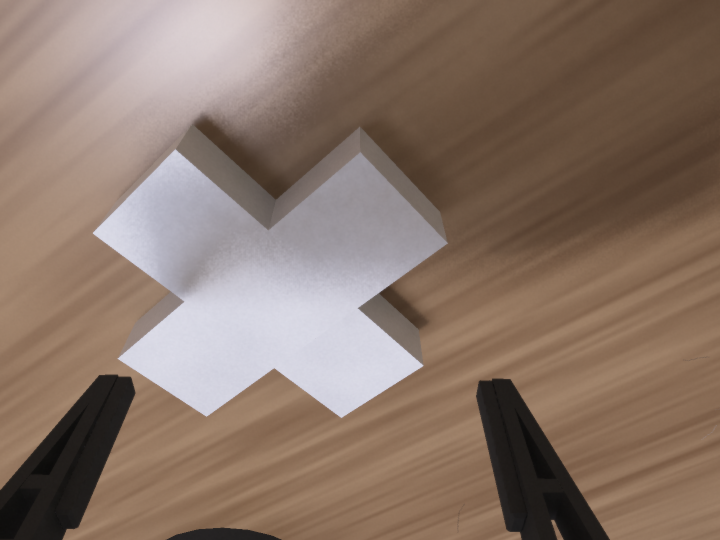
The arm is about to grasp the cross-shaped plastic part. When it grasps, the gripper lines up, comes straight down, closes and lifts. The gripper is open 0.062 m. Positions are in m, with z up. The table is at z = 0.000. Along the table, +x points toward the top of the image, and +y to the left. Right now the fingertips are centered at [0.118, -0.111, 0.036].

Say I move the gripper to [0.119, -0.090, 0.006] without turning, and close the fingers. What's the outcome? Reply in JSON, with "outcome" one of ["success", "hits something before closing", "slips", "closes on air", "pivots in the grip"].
{"outcome": "hits something before closing"}

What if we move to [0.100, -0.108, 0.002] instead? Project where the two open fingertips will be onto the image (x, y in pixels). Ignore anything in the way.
[181, 335] and [432, 338]

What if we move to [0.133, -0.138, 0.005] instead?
[296, 225] and [589, 229]
